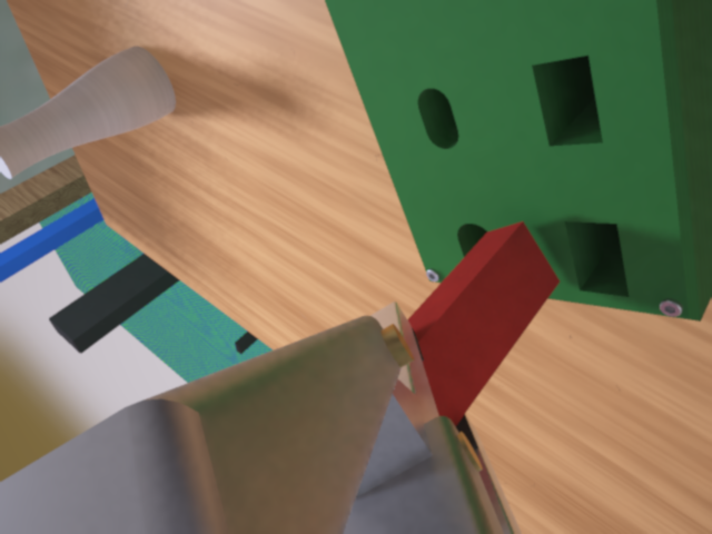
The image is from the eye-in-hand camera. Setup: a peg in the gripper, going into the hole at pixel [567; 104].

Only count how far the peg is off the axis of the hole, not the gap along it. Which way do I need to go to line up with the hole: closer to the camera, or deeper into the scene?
Closer to the camera.
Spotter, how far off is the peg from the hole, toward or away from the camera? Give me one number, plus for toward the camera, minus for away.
-38.9 mm
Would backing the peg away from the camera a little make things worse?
Yes
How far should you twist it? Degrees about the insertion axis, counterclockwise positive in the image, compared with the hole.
-19
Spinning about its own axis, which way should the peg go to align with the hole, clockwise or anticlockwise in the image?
It should go clockwise.
